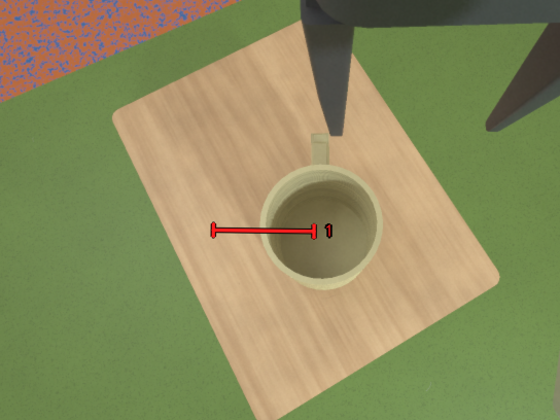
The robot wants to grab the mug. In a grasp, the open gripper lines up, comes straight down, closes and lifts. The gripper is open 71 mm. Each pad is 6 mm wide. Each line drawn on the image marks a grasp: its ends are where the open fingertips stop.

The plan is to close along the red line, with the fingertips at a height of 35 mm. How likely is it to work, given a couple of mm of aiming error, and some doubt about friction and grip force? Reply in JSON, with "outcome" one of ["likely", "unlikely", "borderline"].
{"outcome": "likely"}
